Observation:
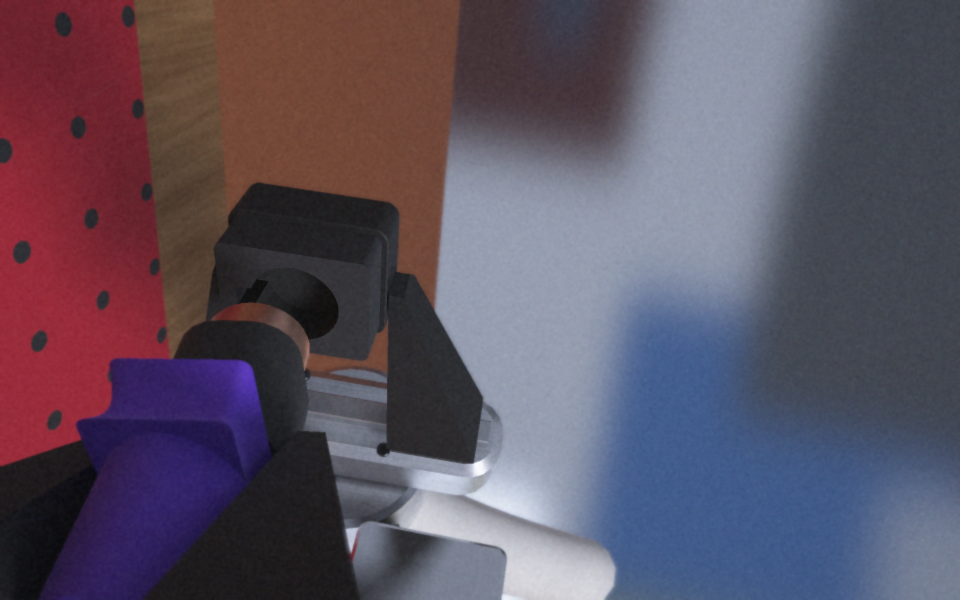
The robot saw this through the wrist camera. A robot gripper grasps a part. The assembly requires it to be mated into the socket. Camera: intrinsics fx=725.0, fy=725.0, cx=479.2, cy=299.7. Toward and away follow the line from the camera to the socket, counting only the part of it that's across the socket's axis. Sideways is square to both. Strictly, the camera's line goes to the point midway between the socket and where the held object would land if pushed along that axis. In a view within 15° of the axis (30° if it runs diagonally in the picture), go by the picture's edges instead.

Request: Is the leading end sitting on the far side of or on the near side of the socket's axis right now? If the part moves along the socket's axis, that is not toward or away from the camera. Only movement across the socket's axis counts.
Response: Near side

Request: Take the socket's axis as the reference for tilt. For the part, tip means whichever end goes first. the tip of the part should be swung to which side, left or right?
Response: right

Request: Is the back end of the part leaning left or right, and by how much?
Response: Right, 7°

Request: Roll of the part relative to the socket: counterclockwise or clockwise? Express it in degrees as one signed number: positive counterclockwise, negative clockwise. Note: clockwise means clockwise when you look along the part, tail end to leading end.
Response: 4

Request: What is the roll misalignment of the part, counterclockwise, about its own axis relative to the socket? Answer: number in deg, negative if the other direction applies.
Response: 4
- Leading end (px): [259, 339]
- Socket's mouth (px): [294, 304]
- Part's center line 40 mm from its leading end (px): [198, 522]
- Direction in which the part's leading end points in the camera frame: [-0.01, -0.63, 0.78]
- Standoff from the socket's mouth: 19 mm
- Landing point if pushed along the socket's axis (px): [291, 281]
